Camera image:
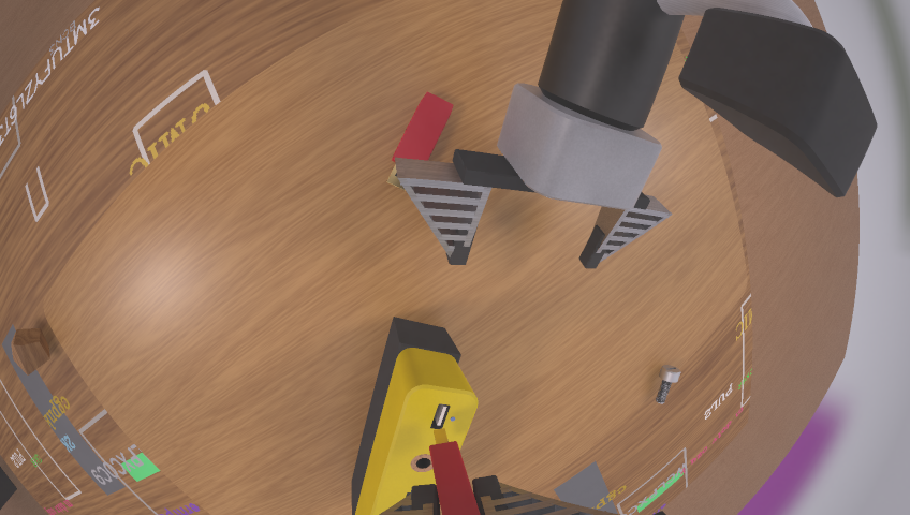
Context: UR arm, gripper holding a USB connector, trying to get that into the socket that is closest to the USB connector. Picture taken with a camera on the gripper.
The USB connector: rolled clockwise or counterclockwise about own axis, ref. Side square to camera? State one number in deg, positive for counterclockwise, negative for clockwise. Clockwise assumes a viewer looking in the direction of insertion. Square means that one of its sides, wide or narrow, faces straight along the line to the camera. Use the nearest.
-3
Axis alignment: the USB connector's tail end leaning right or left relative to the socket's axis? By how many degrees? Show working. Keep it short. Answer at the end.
Tip at (440, 440)
30 mm back along its center line: (454, 494)
If it were straight, that would be at (460, 495)
The difference has a component of 5.7 px left
At about 3.14 px/mm, that's 5.7 / 3.14 = 1.8 mm
Its tail end leans asin(1.8 / 30) = 3° that way, so its tip points right
Final answer: Left, 3 deg
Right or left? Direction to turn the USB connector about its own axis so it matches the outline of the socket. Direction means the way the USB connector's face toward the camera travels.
Right
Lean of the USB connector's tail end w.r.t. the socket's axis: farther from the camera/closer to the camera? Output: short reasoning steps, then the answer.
If it were straight, the USB connector would be seen about 41° from end-on
It's seen about 39° from end-on
Its tail end leans 41 - 39 = 2° closer to the camera, so its tip points farther from the camera
Final answer: Closer
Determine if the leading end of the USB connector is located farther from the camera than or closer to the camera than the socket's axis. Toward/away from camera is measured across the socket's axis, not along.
Farther
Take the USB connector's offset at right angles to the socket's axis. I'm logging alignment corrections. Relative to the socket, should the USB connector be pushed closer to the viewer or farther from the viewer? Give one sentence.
It should be pushed closer to the viewer.
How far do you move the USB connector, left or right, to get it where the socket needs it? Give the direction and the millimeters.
2.9 mm right
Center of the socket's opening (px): (440, 417)
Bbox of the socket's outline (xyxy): [430, 403, 450, 429]
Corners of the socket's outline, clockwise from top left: (438, 403), (450, 405), (441, 429), (430, 428)
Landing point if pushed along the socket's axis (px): (436, 428)
